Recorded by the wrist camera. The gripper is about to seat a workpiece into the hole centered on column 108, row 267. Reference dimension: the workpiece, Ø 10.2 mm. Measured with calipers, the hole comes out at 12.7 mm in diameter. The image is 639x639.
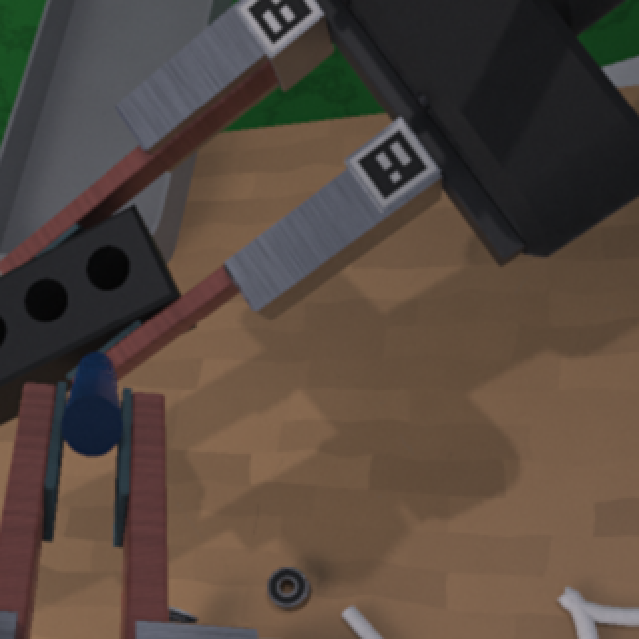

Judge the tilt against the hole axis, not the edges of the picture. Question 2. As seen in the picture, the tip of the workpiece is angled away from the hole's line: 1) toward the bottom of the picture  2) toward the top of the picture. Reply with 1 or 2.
2
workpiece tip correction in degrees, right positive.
12
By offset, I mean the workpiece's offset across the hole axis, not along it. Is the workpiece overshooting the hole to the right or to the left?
left
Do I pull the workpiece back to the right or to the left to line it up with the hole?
right
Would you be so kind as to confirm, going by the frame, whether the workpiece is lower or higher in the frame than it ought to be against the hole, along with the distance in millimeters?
Lower, 29.7 mm
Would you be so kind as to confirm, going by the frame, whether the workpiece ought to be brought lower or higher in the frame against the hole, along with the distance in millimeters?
Higher, 29.7 mm
